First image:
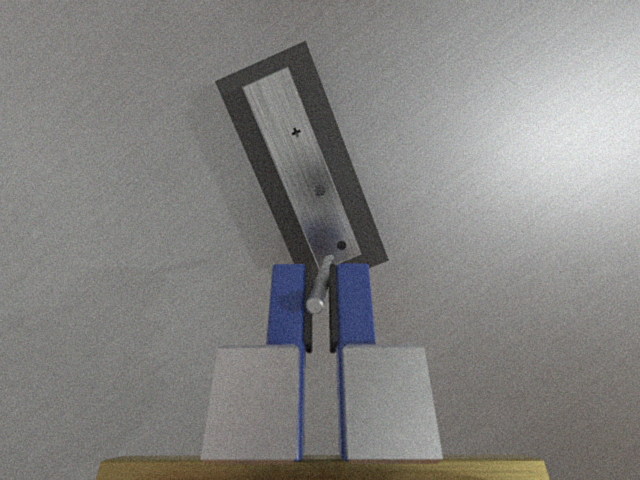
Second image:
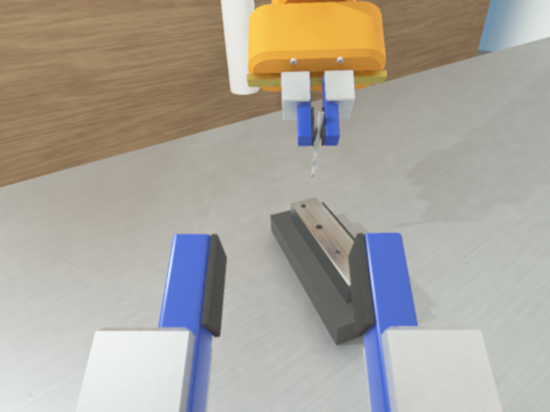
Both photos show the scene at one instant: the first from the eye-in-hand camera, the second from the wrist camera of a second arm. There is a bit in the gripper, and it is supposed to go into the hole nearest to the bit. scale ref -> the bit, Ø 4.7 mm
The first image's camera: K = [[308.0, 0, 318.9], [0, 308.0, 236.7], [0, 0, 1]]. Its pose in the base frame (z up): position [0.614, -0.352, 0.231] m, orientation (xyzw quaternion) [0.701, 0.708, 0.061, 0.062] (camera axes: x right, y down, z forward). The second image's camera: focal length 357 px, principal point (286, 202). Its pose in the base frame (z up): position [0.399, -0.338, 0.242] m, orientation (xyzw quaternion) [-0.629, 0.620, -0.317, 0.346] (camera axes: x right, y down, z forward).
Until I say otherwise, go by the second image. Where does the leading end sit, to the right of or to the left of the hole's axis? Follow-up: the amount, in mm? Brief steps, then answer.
Leading end at (312, 177), hole at (303, 206)
Gap along the axis ≈ 27.8 mm
Pushed straight in, it lands at (311, 205)
Its miss has a component of 8.7 px right
Scale that way ≈ 1.19 px/mm
Offset = 8.7 / 1.19 = 7.3 mm
=> right, 7.3 mm
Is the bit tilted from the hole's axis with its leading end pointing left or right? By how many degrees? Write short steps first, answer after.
Leading end at (312, 177)
50 mm back along its center line: (320, 116)
If it were straight, that would be at (313, 116)
The difference has a component of 7.3 px right
At about 1.4 px/mm, that's 7.3 / 1.4 = 5.2 mm
Its tail end leans asin(5.2 / 50) = 6° that way, so its leading end points left
=> left, 6°
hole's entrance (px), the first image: (341, 245)
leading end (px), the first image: (329, 257)
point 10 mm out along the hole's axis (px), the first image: (343, 249)
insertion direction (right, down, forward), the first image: [0.00, -0.17, 0.98]
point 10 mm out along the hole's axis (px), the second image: (303, 196)
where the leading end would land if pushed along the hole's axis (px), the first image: (327, 245)
